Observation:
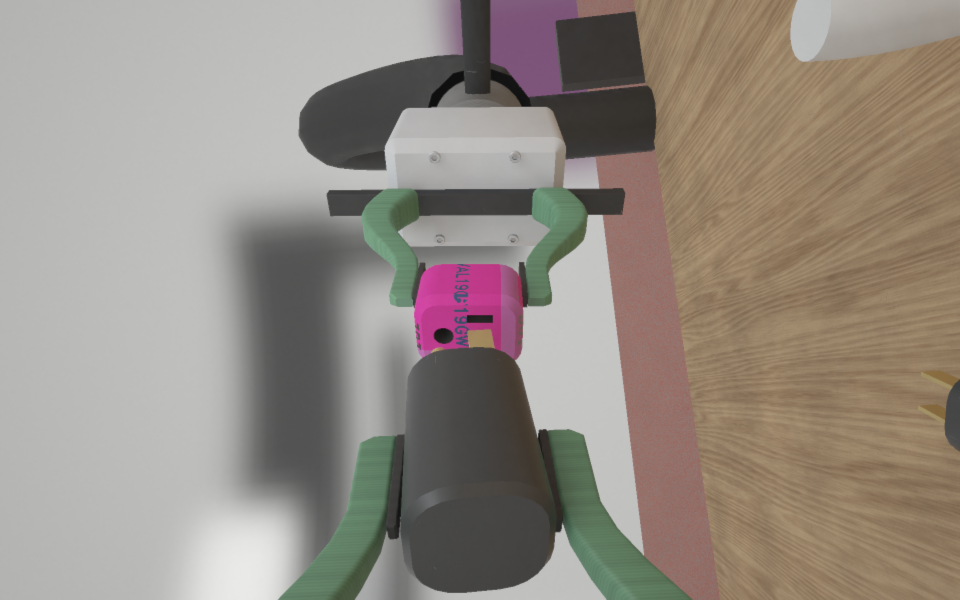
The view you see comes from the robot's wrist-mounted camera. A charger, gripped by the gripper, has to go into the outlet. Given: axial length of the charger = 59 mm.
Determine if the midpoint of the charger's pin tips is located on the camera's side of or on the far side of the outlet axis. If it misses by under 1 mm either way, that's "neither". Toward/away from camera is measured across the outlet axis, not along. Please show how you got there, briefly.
Leading end at (460, 352), outlet at (463, 336)
Gap along the axis ≈ 13.3 mm
Pushed straight in, it lands at (463, 323)
Its miss has a component of 13.0 px towards the camera
Scale that way ≈ 2.67 px/mm
Offset = 13.0 / 2.67 = 4.9 mm
Final answer: camera's side

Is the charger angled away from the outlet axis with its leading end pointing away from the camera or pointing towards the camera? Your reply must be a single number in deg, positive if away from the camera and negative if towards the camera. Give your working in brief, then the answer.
If it were straight, the charger would be seen about 40° from end-on
It's seen about 36° from end-on
Its rear end leans 40 - 36 = 4° towards the camera, so its leading end points away from the camera
Final answer: 4

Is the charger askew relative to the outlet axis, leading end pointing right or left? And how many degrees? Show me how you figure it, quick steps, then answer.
Leading end at (460, 352)
50 mm back along its center line: (476, 503)
If it were straight, that would be at (447, 516)
The difference has a component of 26.9 px right
At about 5.15 px/mm, that's 26.9 / 5.15 = 5.2 mm
Its rear end leans asin(5.2 / 50) = 6° that way, so its leading end points left
Final answer: left, 6°
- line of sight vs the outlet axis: 38°
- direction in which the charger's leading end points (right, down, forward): [-0.09, -0.48, 0.87]
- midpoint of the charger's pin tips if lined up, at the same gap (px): (460, 365)
